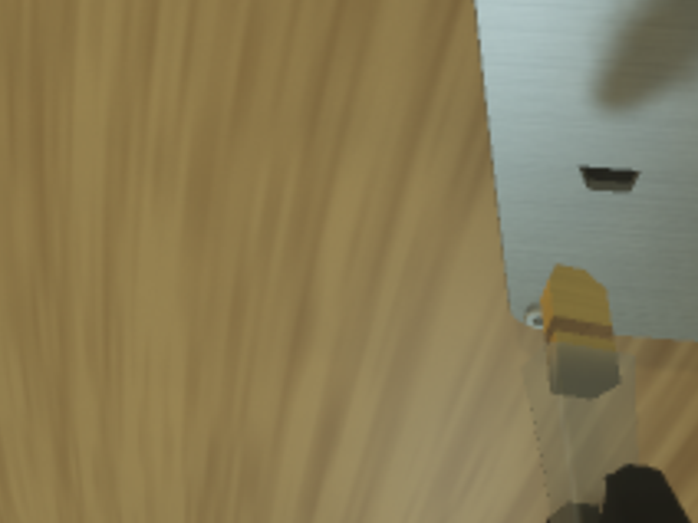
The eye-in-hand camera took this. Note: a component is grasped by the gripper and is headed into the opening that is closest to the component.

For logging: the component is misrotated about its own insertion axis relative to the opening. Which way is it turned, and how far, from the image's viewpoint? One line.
clockwise 29 degrees
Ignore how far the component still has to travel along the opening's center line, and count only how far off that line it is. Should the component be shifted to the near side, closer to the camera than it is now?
No
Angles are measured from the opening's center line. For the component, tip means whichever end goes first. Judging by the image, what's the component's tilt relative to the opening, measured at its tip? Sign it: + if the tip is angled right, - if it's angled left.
-12°
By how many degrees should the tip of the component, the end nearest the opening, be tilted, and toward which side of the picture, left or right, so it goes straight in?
12° to the right
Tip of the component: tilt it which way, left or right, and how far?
12° to the right
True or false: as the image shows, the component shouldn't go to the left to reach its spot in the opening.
True
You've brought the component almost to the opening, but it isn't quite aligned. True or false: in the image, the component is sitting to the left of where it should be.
True
